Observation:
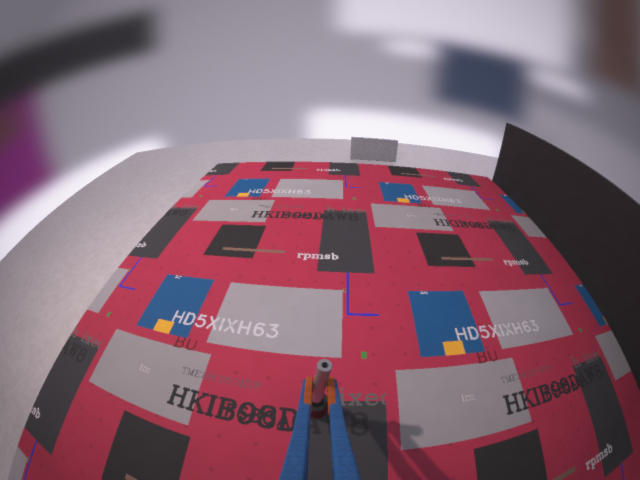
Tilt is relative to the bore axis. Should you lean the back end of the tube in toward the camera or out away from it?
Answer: toward

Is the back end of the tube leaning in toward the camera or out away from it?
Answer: away

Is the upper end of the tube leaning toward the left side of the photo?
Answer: No

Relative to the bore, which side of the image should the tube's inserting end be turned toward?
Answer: Right
